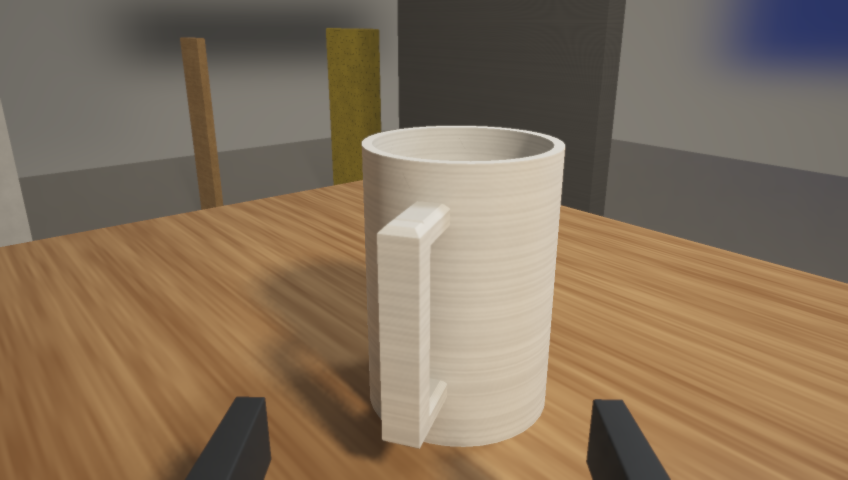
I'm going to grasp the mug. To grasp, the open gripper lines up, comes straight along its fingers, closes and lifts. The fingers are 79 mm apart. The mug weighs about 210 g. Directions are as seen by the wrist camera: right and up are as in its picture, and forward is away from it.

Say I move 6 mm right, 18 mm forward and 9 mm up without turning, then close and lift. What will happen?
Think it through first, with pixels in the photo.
Open fingertips: (308, 375) and (594, 377)
Their height above the table: 47 mm
Way in: clear.
Between the pads: nothing. They close 4 mm short of it.
Answer: The fingers miss it, and close on air.

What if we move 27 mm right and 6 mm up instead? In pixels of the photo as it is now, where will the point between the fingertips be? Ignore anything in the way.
(539, 406)

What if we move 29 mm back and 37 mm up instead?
(429, 292)

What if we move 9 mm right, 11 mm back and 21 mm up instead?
(468, 354)

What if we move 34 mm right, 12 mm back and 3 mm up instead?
(579, 432)

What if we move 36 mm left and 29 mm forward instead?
(304, 399)

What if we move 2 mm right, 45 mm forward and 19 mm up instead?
(434, 327)

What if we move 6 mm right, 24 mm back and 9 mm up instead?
(459, 423)

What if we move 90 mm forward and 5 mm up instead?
(426, 346)
